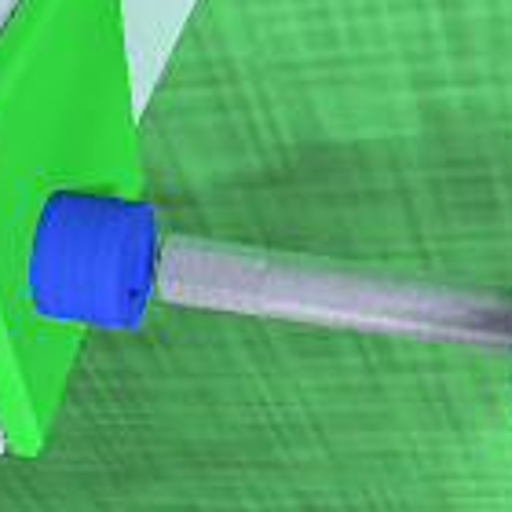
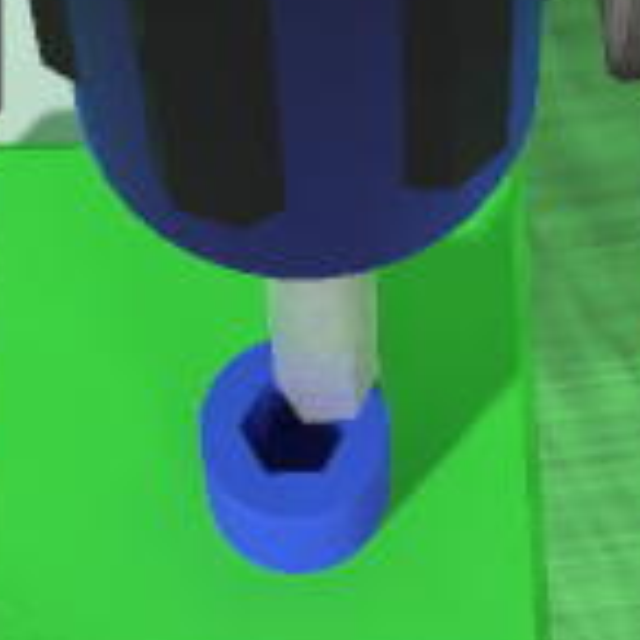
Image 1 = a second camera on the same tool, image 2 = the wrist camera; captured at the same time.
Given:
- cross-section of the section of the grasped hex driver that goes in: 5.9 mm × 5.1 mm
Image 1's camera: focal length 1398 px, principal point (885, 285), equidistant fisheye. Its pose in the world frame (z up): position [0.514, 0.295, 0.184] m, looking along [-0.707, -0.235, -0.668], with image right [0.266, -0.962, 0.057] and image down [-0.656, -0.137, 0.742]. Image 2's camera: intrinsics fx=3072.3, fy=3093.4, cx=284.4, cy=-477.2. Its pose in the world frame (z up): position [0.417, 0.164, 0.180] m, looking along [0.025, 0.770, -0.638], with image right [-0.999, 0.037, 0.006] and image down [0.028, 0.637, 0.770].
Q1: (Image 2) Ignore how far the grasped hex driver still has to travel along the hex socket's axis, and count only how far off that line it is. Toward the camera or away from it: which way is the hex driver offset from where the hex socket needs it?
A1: Away
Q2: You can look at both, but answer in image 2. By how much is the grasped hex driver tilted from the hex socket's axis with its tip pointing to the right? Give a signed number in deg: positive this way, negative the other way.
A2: 0
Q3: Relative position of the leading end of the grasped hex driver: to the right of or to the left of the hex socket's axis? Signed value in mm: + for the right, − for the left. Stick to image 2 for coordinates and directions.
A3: 2.1
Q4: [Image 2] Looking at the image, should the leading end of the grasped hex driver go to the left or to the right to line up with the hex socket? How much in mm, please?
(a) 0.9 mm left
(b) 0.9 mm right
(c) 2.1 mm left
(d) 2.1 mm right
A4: c
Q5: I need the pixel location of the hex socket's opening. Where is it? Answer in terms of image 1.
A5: (136, 265)
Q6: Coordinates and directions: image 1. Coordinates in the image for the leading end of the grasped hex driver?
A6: (163, 266)
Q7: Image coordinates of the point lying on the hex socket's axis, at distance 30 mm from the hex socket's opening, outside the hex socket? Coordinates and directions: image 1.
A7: (472, 313)
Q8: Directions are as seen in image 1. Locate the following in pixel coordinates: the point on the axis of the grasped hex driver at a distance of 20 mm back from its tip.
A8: (379, 299)
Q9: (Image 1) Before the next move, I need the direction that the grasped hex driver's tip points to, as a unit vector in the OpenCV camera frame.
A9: [-0.96, -0.14, -0.23]
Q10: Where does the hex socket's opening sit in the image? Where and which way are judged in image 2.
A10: (293, 425)
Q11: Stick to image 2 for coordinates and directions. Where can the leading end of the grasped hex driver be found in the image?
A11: (327, 380)
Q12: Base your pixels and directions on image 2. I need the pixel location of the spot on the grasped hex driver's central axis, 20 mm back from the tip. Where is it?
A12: (316, 219)
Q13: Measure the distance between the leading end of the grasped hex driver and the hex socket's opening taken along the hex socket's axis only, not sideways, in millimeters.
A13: 1.6
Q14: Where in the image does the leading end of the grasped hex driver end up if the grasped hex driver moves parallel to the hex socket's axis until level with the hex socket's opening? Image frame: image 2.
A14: (328, 392)
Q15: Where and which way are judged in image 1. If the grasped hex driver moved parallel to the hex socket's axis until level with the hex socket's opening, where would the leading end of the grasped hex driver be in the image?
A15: (146, 263)
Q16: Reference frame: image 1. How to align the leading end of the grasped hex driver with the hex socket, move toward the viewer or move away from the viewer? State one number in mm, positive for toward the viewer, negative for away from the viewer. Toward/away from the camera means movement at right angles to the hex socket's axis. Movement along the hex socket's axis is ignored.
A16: 2.8
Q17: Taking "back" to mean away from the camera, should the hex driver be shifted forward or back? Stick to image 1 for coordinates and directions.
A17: forward
